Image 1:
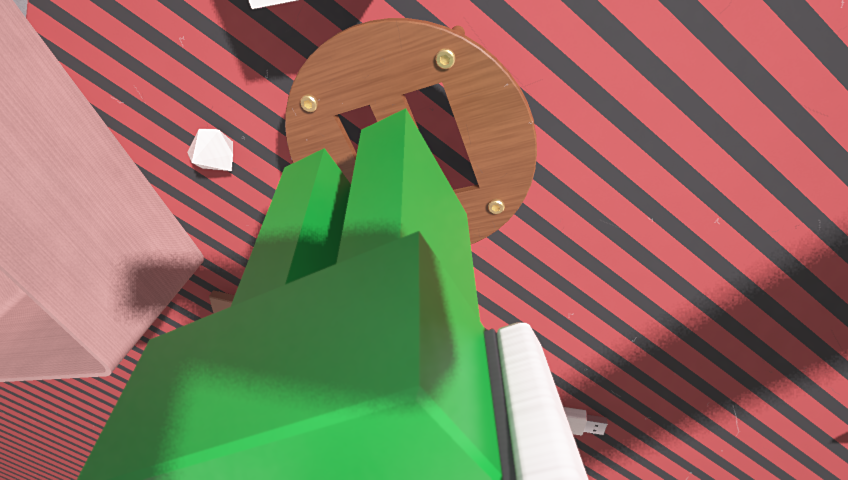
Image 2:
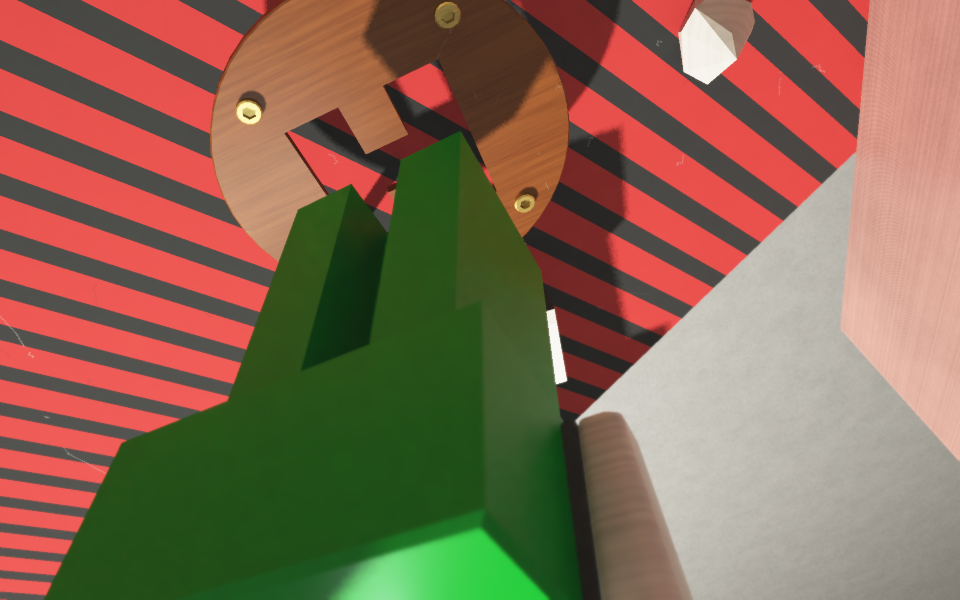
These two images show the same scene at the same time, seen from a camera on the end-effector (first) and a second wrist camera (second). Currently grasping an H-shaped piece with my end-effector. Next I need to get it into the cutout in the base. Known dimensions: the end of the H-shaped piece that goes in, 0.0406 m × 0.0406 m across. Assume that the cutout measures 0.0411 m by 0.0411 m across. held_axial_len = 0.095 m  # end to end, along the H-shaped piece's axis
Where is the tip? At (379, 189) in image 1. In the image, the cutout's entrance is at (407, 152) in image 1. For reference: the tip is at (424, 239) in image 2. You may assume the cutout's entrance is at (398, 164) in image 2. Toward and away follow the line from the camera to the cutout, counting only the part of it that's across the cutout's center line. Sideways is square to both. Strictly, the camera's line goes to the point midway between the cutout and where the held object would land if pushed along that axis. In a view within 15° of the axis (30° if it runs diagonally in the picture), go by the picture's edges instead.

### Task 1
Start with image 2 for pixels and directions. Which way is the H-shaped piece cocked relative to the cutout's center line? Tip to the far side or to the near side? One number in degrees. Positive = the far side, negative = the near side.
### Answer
3
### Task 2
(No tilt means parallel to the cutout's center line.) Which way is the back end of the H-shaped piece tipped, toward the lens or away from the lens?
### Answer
Toward the lens
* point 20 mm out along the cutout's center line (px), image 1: (394, 182)
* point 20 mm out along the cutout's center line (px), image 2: (408, 206)
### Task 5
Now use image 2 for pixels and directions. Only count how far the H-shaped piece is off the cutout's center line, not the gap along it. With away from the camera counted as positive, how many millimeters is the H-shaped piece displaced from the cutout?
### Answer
3.3 mm
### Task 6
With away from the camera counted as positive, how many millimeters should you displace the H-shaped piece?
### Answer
-3.3 mm
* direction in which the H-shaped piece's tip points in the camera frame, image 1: [-0.01, -0.65, 0.76]
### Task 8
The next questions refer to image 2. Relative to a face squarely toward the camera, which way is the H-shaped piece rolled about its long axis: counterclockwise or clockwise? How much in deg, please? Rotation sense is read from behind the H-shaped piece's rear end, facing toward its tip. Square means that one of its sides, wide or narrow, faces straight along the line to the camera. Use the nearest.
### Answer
35° counterclockwise
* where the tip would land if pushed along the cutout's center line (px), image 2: (407, 173)
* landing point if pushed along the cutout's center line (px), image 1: (401, 144)
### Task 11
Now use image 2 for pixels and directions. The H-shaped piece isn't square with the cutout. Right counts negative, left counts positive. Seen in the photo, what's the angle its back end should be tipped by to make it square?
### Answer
-11°
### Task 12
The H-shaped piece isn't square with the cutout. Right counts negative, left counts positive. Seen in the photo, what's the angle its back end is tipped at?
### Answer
11°
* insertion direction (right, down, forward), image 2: [-0.21, -0.65, 0.73]
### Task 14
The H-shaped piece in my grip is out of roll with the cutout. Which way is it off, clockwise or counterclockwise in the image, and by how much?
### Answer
Counterclockwise, by 6°.
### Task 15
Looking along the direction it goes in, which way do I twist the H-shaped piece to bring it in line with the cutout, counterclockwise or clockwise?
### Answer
Twist it 6° clockwise.
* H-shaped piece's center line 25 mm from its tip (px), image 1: (373, 242)
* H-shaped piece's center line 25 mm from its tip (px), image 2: (417, 310)
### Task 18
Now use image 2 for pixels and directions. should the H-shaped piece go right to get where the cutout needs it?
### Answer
no
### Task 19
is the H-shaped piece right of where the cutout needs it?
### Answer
yes
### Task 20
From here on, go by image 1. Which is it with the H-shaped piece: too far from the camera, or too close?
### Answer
Too close to the camera, 1.9 mm.
